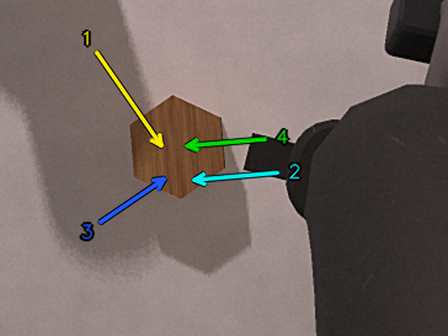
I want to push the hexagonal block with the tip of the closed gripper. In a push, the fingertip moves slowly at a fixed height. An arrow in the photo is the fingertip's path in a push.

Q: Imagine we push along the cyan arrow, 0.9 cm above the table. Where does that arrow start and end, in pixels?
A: From (277, 172) to (194, 180)

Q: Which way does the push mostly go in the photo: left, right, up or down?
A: left

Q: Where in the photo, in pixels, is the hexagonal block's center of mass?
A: (178, 146)

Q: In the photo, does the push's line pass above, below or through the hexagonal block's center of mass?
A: Below it

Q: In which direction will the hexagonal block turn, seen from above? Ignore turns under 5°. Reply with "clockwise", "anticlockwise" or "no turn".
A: clockwise
